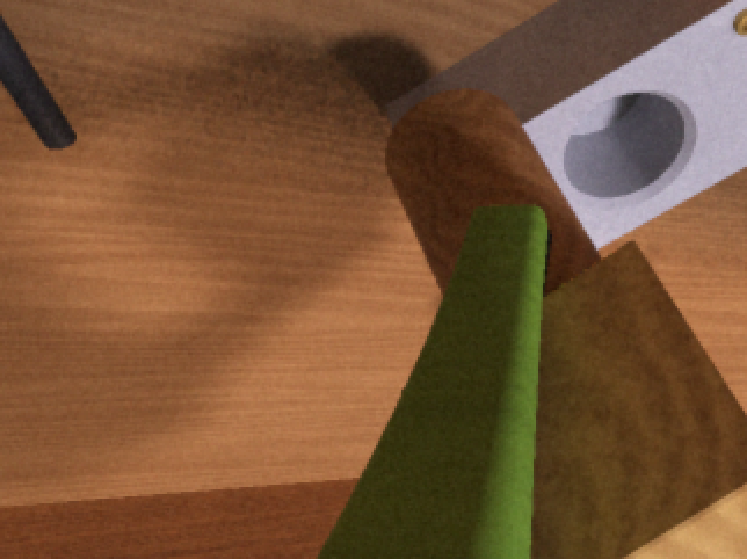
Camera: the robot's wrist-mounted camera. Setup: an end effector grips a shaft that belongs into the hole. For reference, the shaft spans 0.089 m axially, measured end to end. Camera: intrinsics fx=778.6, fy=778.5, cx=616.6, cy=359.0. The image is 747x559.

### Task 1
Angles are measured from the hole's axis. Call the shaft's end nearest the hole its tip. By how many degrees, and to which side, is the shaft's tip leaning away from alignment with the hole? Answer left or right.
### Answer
5.2 degrees, left
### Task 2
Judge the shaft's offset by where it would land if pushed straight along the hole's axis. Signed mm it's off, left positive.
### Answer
31.1 mm
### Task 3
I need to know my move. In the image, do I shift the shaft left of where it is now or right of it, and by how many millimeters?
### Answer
Right of it, 31.1 mm
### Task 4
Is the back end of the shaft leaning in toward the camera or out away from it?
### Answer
away
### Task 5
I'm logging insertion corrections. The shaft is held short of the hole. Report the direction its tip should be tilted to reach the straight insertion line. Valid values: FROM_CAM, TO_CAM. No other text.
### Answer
FROM_CAM
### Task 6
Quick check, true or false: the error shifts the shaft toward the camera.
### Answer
True
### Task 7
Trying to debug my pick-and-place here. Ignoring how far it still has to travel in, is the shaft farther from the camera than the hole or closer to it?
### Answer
Closer
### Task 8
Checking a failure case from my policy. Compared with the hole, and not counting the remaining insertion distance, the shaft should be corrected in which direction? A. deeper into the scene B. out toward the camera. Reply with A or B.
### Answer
A
